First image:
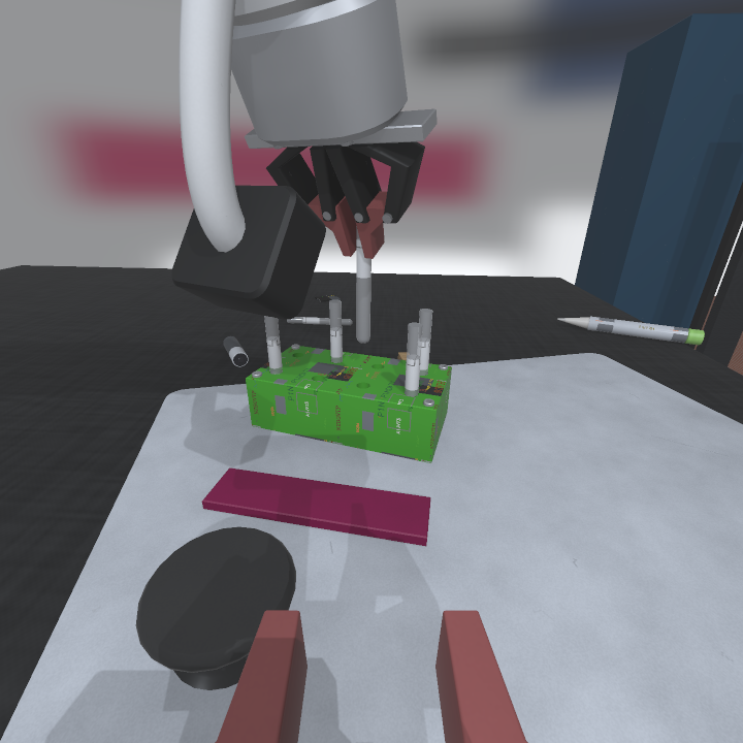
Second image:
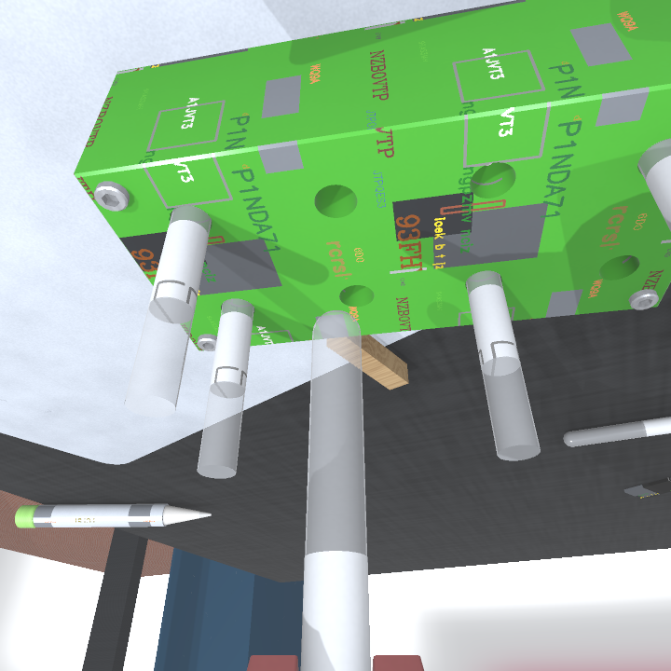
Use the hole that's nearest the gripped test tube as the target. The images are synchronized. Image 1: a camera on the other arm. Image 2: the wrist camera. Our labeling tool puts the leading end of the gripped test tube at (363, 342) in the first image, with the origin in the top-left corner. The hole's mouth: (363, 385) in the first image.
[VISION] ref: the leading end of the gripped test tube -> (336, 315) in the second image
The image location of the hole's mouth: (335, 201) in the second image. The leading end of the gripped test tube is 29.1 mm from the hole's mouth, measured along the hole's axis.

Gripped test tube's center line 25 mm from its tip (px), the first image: (363, 302)
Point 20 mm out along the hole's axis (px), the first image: (363, 356)
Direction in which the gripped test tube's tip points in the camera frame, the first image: [-0.01, 0.91, 0.42]
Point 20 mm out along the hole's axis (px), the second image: (335, 275)
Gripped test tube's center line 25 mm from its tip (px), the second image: (336, 450)
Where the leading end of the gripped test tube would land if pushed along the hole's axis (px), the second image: (336, 202)
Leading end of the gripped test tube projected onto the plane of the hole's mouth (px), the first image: (363, 385)
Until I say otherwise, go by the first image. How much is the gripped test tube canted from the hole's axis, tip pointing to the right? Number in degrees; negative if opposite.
0
